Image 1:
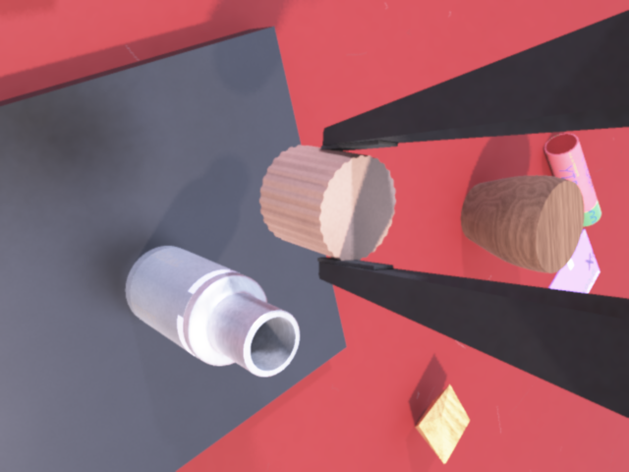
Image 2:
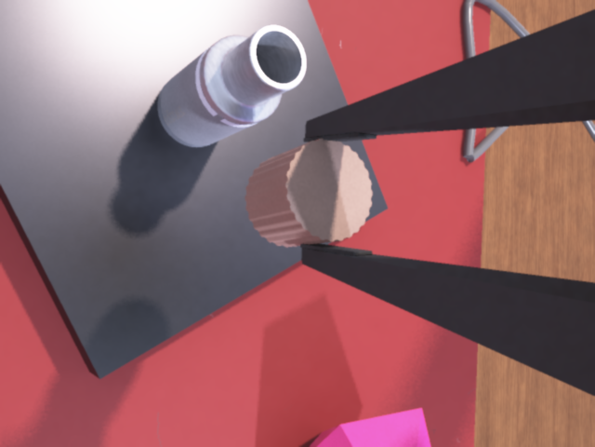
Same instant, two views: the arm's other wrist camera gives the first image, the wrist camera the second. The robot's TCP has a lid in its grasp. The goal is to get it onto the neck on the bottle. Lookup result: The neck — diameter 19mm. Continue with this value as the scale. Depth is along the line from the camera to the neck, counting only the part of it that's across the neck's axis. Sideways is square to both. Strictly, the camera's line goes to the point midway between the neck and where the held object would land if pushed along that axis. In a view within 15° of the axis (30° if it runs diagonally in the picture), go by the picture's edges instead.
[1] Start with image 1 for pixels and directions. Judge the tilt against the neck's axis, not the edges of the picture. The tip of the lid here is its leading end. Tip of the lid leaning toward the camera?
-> Yes

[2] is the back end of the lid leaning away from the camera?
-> yes

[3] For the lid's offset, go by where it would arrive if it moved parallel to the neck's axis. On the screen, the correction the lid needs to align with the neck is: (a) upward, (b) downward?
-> (b) downward
